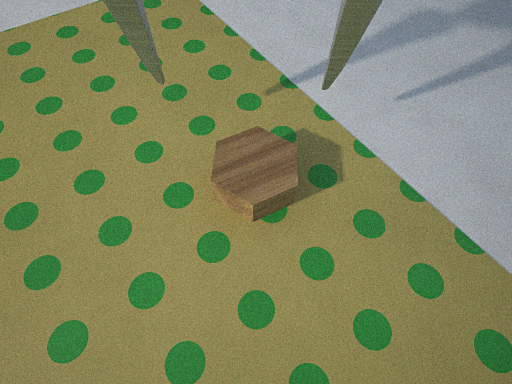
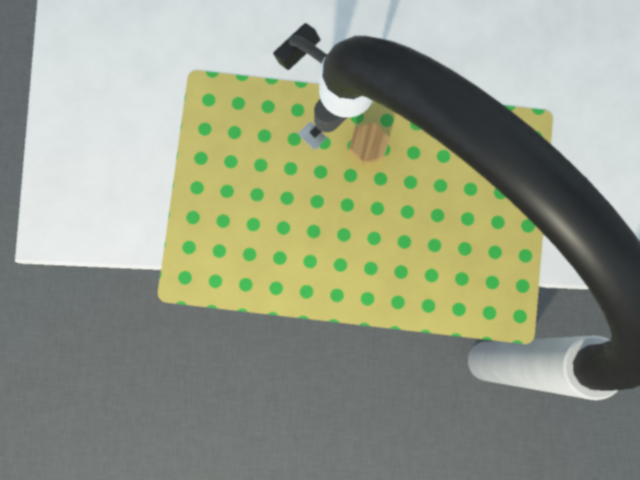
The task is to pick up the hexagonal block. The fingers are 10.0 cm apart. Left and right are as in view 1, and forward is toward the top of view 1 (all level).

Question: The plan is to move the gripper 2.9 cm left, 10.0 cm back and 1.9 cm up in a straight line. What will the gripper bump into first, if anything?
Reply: Nothing
